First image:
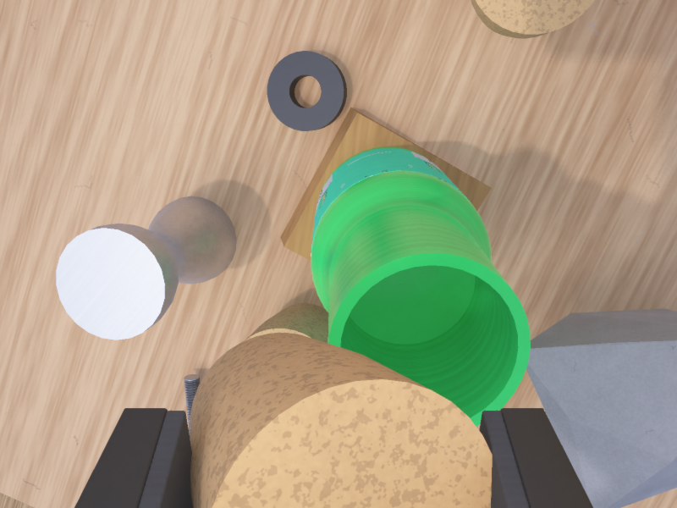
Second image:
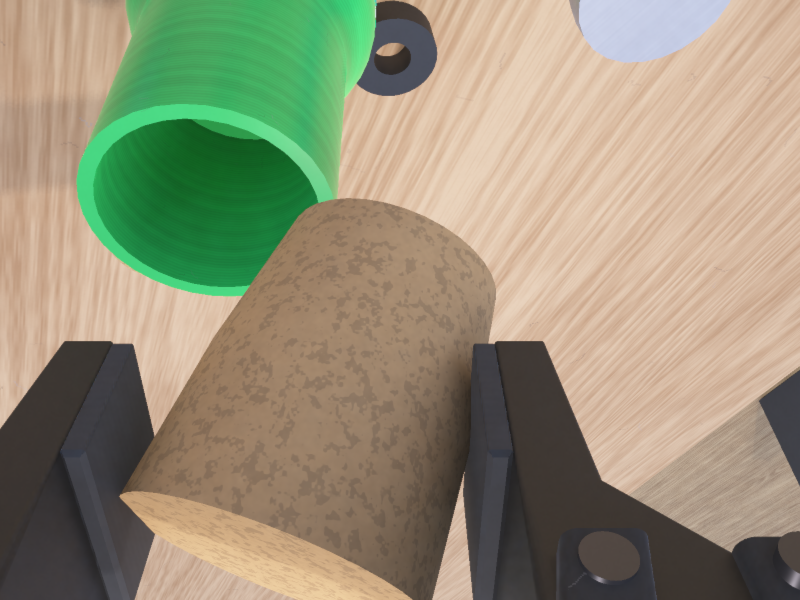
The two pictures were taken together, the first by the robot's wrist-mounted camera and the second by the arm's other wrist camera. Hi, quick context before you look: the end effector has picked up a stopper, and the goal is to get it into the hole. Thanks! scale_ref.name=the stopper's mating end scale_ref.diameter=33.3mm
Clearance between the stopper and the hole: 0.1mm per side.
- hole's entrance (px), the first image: (429, 350)
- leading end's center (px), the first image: (276, 416)
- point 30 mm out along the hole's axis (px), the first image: (456, 436)
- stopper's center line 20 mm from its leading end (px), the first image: (311, 463)
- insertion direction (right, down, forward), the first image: [0.00, -0.29, 0.96]
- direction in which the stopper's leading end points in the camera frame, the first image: [-0.32, -0.11, 0.94]
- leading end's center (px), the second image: (391, 271)
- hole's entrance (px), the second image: (208, 211)
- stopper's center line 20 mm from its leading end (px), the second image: (337, 402)
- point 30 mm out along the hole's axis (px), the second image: (172, 373)
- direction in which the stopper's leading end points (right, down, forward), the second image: [0.32, -0.81, 0.49]
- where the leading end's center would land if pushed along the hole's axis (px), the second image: (392, 189)
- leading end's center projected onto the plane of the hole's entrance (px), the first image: (283, 371)
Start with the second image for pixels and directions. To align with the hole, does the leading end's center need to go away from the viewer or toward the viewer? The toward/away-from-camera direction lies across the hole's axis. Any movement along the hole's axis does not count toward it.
away
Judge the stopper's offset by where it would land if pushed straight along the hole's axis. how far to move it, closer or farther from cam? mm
farther, 9 mm
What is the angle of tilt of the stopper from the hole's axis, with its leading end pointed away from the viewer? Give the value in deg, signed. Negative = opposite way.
-14
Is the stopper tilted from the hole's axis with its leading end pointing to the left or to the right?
right
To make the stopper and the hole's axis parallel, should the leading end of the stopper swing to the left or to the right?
left
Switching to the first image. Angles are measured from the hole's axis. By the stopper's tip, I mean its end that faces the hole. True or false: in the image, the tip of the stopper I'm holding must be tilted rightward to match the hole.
True
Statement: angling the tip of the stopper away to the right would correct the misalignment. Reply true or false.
true
